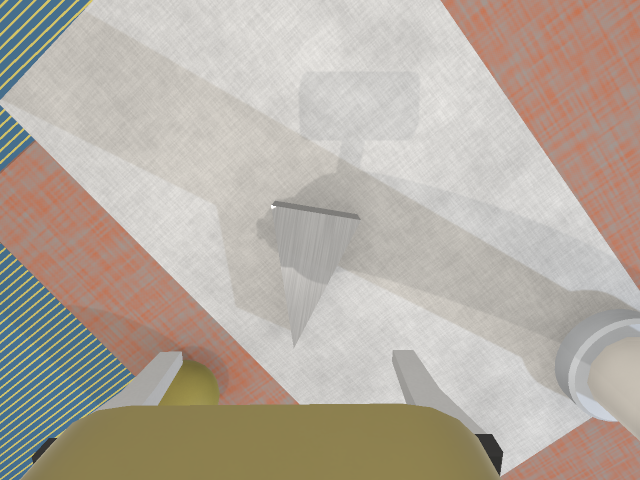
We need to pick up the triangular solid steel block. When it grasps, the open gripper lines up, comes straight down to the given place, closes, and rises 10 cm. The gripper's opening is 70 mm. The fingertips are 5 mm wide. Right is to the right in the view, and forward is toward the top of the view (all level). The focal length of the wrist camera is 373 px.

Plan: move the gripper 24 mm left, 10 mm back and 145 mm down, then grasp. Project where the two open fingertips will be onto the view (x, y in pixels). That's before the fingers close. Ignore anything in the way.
[220, 261] and [318, 260]

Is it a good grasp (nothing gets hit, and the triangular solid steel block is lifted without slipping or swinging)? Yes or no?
No

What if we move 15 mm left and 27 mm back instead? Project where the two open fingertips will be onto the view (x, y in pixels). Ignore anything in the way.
[145, 426] and [346, 424]

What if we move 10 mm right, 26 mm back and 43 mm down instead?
[240, 356] and [392, 355]
